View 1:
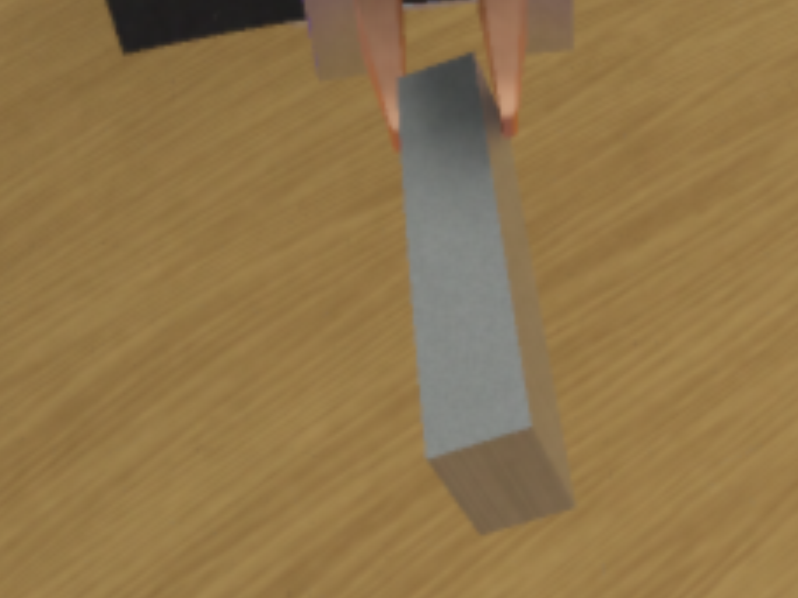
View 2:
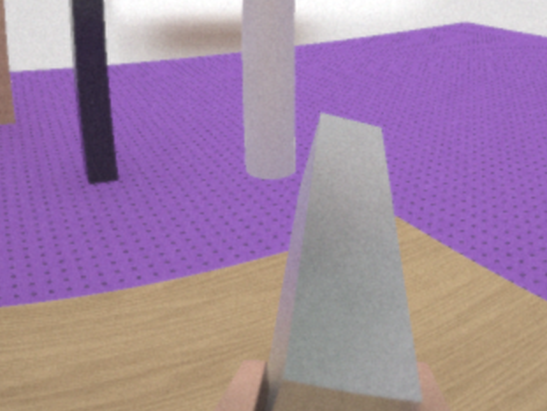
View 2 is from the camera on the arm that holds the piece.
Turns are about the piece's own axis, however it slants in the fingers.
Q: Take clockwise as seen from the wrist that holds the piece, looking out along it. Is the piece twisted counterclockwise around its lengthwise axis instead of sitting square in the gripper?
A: no
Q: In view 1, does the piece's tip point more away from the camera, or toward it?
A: toward
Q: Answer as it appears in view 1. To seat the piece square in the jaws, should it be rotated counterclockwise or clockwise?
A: clockwise
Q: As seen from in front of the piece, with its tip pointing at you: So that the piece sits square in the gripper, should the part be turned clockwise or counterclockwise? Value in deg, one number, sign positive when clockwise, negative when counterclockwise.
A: +15
